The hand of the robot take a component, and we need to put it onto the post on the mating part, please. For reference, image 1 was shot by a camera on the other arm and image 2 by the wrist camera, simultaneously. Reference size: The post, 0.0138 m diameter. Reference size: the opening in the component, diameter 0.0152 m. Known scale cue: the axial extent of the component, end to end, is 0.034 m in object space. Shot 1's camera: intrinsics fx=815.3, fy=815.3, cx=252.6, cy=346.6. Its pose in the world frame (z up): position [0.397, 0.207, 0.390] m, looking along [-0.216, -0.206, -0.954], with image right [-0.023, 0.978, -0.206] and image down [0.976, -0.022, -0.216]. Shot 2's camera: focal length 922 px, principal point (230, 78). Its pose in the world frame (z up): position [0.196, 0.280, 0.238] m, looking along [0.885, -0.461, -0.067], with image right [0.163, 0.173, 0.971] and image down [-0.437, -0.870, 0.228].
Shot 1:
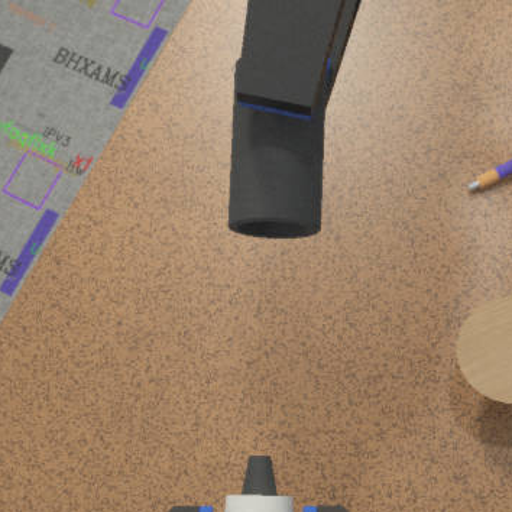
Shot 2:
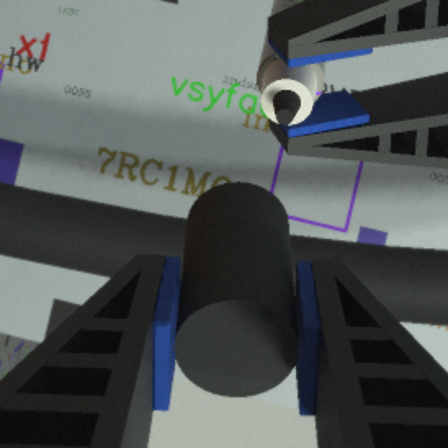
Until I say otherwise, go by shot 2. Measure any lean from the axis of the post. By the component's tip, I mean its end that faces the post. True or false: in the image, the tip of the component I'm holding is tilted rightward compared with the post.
False
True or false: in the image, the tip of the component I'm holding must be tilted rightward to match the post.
True
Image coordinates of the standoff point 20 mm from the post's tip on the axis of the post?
(277, 162)
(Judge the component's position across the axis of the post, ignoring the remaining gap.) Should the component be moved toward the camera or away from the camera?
away from the camera
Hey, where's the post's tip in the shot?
(284, 117)
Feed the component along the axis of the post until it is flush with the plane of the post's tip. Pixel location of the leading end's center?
(261, 107)
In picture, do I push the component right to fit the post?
Yes
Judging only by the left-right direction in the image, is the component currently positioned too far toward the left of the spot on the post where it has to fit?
Yes
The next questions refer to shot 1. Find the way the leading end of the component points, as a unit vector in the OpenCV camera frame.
[-0.04, 1.00, -0.07]
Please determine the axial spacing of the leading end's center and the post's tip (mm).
46
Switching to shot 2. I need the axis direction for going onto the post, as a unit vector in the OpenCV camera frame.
[0.13, -0.45, 0.89]
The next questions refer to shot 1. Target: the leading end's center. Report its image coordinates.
(274, 229)
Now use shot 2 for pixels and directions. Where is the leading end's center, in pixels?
(237, 224)
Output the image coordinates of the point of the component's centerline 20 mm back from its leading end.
(237, 292)
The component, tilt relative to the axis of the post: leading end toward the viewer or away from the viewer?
Away
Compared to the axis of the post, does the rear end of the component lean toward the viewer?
Yes
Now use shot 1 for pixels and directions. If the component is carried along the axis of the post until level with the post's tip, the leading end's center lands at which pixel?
(271, 457)
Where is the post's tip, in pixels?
(259, 456)
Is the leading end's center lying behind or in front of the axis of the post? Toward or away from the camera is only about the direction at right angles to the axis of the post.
Behind
